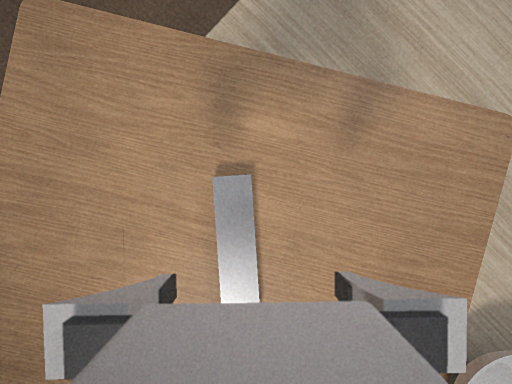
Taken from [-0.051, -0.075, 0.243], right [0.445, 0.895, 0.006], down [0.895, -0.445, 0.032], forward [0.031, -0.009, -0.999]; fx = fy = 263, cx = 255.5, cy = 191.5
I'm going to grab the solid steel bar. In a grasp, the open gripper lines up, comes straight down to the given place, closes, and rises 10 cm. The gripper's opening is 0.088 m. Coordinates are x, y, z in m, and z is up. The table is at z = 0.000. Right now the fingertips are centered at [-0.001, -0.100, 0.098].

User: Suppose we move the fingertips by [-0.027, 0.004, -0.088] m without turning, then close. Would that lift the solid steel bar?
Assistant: Yes.
